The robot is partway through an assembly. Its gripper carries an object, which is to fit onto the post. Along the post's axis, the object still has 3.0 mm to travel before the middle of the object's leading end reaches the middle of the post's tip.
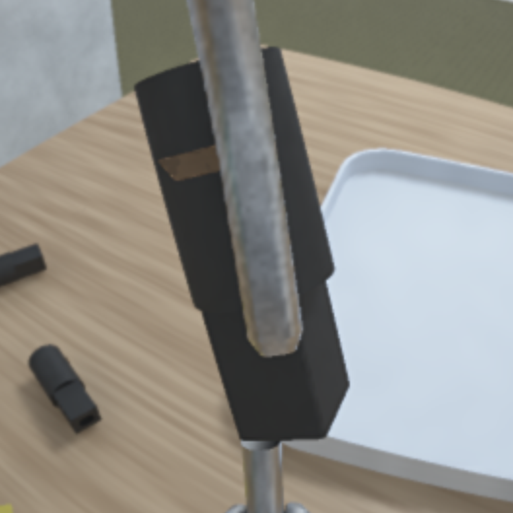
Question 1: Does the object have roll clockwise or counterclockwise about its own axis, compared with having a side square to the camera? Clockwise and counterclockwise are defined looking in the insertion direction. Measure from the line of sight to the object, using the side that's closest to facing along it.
clockwise
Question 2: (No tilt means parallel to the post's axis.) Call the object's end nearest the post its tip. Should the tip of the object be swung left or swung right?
It should be swung left.
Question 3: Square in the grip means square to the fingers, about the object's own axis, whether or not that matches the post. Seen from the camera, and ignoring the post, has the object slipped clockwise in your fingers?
Yes
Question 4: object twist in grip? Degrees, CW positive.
+20°
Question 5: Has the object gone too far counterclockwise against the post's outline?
No
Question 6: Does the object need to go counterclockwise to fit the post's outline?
Yes
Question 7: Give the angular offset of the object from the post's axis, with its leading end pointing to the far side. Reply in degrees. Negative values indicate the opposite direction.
0
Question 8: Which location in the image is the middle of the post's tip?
(261,435)
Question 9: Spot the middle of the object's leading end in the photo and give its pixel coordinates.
(297,413)
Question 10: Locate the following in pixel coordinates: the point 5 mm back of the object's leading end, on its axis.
(288,376)
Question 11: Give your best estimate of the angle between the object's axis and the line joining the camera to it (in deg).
62°
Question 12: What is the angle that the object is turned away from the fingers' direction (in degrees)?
6°
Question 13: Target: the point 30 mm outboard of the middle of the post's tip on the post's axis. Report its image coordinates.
(246,186)
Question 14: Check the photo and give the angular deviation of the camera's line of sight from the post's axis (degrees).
60°
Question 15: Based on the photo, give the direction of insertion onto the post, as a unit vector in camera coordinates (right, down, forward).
[0.06, 0.99, 0.13]
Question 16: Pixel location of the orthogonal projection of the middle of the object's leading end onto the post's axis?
(259,414)
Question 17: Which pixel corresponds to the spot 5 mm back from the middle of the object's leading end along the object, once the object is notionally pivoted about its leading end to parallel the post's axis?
(296,375)
